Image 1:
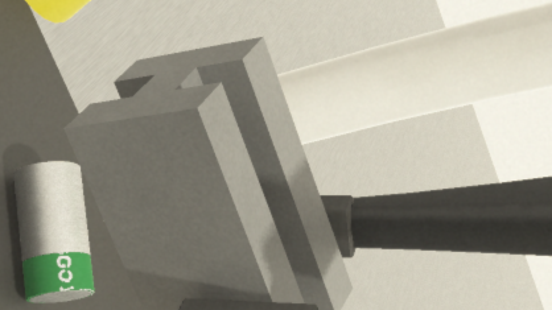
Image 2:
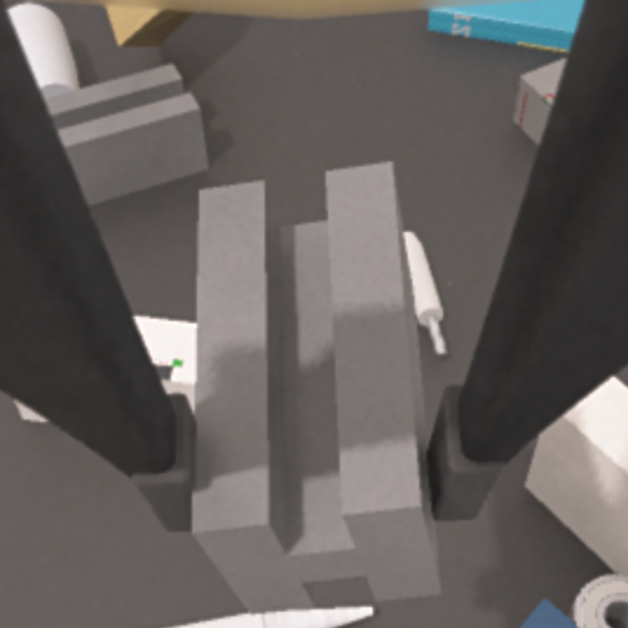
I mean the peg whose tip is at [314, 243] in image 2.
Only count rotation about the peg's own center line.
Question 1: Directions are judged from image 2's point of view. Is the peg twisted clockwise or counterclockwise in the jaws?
counterclockwise

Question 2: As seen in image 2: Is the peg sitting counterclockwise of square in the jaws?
yes

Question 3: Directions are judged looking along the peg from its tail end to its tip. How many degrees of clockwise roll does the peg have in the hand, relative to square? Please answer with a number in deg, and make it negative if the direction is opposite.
-9.9

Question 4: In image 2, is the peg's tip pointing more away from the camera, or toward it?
away

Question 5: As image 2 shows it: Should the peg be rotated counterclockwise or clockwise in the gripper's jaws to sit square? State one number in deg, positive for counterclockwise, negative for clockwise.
-9.9
